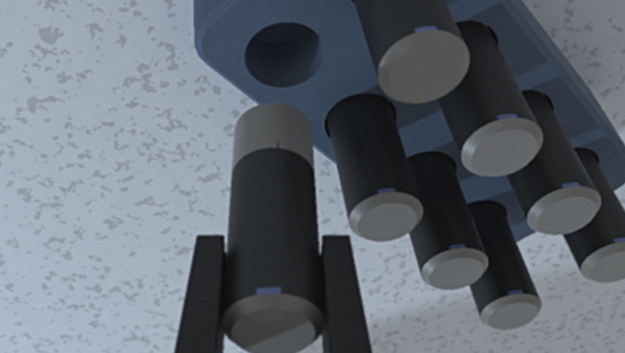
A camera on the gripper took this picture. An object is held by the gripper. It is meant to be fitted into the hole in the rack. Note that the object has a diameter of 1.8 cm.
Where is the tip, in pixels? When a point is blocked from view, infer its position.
(273, 129)

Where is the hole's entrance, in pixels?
(284, 56)

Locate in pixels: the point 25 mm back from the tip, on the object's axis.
(273, 205)

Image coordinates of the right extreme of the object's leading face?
(304, 126)

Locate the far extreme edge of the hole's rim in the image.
(288, 86)

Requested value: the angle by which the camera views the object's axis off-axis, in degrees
39

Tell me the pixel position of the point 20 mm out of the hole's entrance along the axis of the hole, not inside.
(293, 108)

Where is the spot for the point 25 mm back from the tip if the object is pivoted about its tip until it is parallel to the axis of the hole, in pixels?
(283, 210)

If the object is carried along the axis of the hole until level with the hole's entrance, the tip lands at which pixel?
(265, 72)

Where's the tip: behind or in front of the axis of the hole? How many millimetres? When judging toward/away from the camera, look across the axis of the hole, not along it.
4.1 mm behind

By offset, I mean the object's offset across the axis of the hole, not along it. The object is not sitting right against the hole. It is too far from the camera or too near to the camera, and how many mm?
Too far from the camera, by 4.1 mm.

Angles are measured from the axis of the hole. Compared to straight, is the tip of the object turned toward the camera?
No

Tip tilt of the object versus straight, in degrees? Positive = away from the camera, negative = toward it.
+4°

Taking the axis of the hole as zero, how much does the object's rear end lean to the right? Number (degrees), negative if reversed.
-5

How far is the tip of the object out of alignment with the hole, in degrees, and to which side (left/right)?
5 degrees, right

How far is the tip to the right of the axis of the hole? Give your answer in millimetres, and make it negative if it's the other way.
-5.3

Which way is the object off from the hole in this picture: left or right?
left

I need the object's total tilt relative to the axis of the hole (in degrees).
6
